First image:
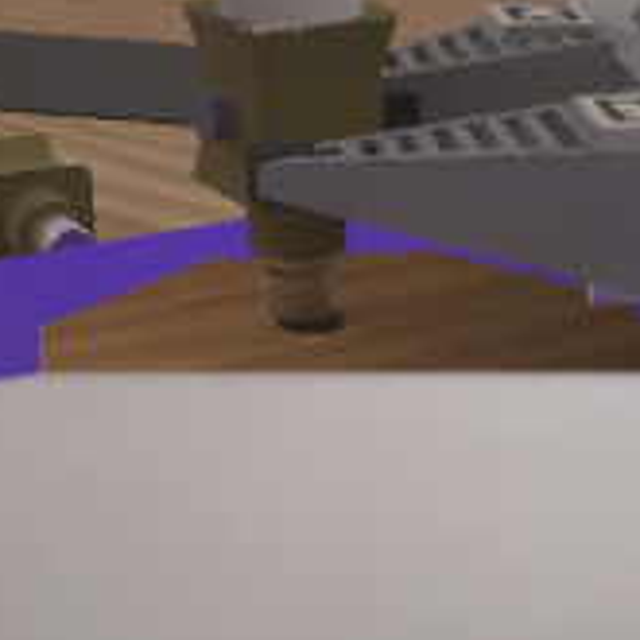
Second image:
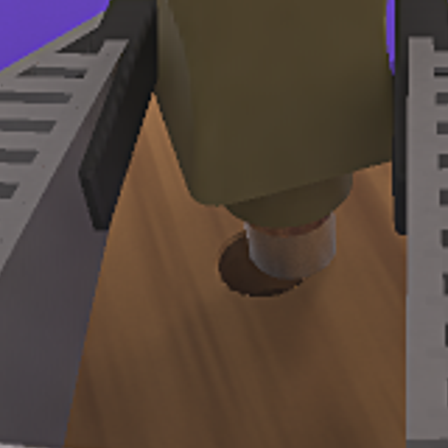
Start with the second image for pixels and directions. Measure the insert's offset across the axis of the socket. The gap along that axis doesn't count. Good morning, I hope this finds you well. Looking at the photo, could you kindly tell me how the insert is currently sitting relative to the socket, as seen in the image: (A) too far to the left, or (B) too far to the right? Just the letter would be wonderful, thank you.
B
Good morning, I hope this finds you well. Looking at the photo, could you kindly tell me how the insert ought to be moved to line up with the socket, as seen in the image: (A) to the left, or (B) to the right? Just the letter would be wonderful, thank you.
A
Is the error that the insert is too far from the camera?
Yes
